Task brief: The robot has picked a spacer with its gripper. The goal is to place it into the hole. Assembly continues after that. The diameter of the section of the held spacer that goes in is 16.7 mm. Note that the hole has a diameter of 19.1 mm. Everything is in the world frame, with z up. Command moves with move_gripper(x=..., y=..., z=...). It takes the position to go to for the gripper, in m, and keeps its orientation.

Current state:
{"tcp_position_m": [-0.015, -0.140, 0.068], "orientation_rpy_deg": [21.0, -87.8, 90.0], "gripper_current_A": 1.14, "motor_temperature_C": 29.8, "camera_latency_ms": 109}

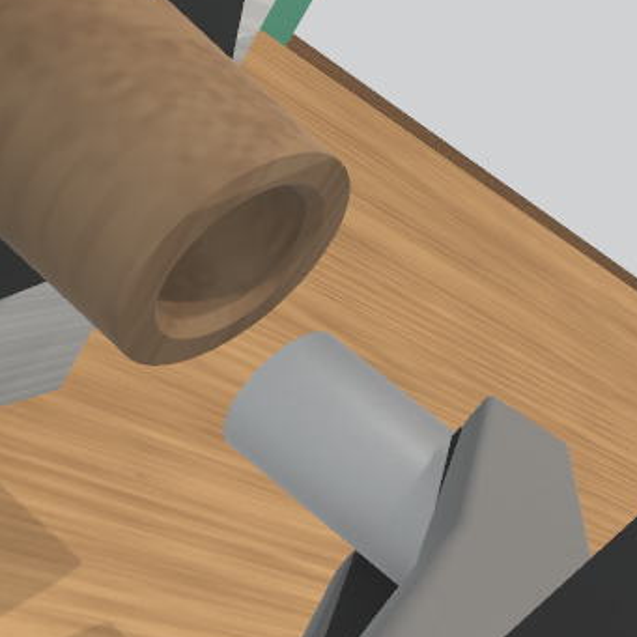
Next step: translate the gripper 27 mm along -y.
move_gripper(x=-0.015, y=-0.167, z=0.068)

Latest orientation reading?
[21.0, -87.8, 90.0]
